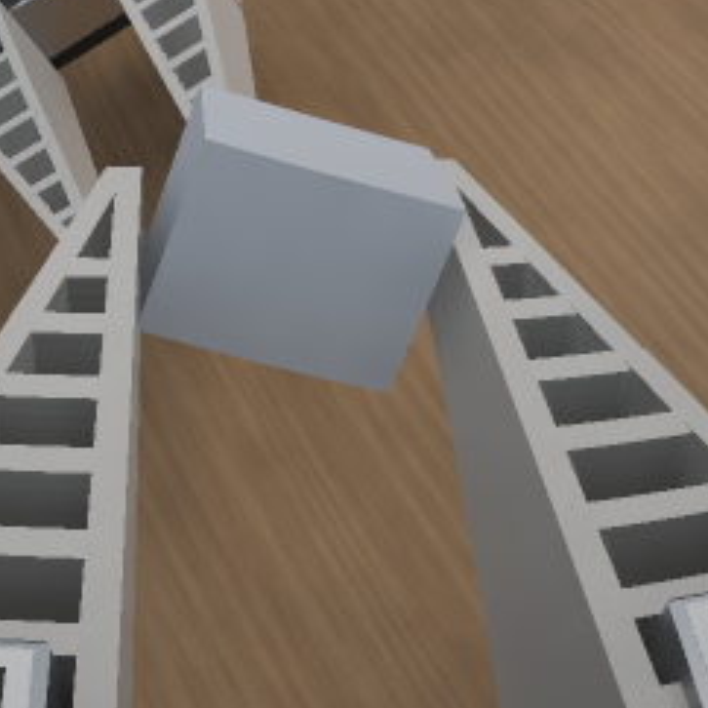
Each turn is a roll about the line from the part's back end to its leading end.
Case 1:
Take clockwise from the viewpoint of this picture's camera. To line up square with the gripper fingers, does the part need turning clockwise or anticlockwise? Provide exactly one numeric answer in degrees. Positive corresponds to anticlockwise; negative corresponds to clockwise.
18

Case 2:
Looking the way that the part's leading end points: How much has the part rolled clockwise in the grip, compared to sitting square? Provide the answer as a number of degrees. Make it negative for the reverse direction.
18

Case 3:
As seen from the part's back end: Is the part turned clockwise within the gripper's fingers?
yes
